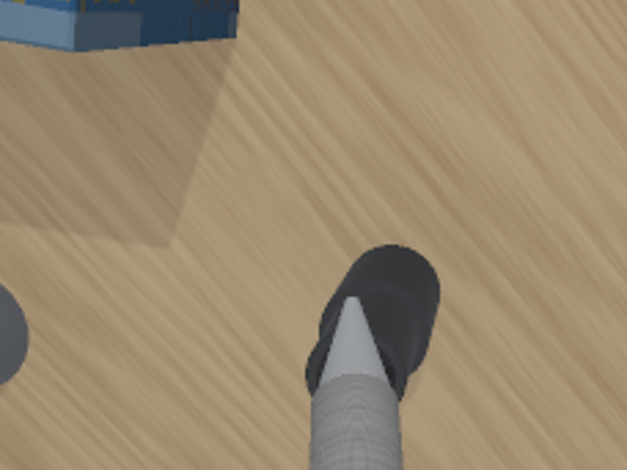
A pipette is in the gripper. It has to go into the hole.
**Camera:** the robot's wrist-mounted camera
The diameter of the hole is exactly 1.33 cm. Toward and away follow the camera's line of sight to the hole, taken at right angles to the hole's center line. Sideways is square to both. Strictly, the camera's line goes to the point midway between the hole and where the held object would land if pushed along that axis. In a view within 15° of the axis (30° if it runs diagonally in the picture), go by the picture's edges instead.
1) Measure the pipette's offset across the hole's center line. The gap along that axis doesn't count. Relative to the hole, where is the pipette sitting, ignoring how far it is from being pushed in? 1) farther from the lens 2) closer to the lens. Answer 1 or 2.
2
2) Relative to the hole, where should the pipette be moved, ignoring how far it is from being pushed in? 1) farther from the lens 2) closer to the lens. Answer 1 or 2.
1
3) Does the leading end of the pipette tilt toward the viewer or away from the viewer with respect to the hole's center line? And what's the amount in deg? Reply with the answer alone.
14 deg toward
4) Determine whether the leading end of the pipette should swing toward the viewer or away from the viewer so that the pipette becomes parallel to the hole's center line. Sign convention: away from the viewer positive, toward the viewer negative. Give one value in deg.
14
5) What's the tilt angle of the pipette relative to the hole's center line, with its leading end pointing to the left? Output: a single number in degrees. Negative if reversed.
15
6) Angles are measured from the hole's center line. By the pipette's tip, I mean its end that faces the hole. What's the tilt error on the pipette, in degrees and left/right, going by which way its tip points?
15° left
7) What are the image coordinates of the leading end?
(352, 302)
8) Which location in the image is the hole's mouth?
(355, 377)
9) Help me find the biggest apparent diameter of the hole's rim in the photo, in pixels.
80
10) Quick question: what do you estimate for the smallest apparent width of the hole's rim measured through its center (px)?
74
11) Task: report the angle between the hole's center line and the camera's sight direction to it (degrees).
19
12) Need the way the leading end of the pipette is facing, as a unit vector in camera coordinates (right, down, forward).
[-0.14, -0.59, 0.80]
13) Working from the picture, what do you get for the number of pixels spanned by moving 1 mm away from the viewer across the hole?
5.7
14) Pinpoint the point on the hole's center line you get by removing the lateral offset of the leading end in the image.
(351, 389)
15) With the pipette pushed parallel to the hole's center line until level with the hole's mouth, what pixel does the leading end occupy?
(357, 293)
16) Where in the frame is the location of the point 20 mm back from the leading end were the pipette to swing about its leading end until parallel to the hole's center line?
(333, 335)
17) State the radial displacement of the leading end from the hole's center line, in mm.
14.5
